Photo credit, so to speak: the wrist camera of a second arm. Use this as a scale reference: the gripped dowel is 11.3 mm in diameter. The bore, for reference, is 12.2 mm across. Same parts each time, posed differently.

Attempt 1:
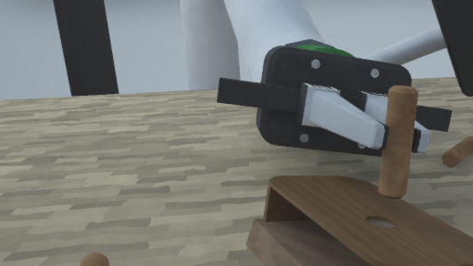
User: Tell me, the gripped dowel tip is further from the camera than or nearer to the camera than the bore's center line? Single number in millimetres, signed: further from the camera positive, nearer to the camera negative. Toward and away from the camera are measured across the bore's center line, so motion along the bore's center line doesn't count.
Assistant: +10

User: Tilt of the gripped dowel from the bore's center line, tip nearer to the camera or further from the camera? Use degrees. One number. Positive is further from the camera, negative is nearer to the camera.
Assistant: +5.2
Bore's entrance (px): [381, 221]

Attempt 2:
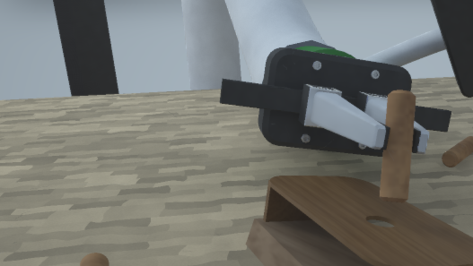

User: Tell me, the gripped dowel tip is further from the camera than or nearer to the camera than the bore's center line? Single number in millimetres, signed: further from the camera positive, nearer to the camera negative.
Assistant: +4

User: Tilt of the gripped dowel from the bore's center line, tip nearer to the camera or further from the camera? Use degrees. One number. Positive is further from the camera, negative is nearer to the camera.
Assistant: -16.1
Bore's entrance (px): [381, 221]

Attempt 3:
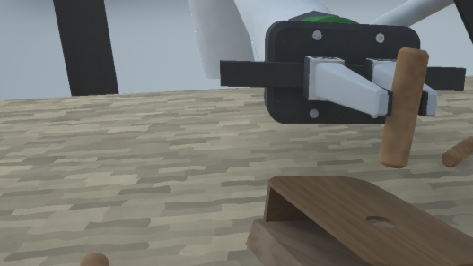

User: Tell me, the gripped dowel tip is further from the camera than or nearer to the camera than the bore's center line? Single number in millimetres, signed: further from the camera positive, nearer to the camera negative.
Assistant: 0

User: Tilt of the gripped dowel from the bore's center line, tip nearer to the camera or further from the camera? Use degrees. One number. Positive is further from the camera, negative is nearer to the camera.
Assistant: 0.0
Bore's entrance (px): [381, 221]

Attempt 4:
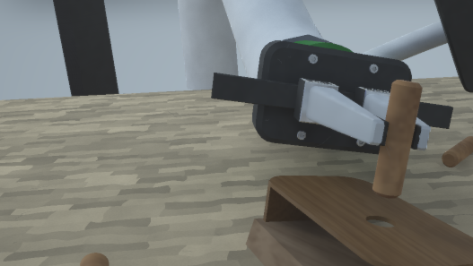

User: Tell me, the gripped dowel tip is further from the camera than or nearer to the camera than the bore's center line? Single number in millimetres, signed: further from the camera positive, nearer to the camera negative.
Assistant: 0

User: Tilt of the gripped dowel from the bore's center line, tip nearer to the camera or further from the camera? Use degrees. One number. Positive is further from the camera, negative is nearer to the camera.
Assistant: 0.0
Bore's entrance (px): [381, 221]

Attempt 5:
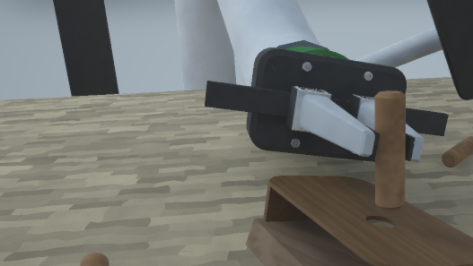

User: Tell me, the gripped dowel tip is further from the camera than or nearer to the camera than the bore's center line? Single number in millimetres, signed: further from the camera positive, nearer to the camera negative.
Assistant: -1

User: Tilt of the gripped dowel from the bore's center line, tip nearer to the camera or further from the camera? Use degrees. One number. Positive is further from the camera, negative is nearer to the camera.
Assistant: +3.6
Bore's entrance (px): [381, 221]

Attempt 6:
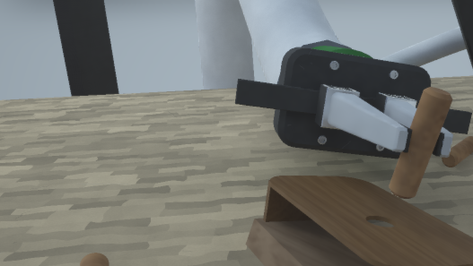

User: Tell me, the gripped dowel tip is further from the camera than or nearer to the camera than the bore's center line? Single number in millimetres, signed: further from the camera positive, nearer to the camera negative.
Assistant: +9

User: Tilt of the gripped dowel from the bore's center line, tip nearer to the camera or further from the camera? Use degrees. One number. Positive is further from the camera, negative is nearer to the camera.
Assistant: +8.3
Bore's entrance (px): [381, 221]

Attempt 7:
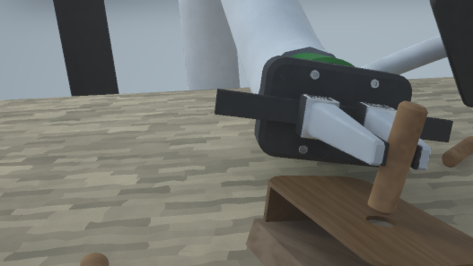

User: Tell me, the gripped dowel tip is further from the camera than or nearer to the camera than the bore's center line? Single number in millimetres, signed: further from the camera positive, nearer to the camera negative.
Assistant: +3

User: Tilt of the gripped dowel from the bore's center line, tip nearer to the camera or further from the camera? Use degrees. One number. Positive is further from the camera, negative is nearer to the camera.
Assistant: +1.4
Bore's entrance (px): [381, 221]

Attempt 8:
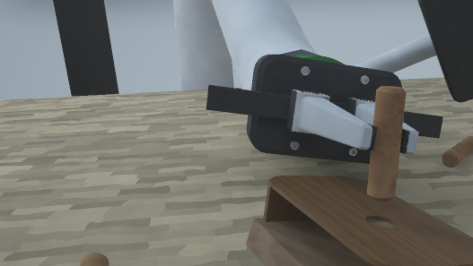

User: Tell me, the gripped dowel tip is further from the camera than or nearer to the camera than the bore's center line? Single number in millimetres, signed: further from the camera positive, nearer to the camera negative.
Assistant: +6

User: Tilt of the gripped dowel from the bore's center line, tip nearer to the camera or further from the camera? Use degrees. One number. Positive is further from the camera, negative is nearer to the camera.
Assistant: +2.2
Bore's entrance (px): [381, 221]
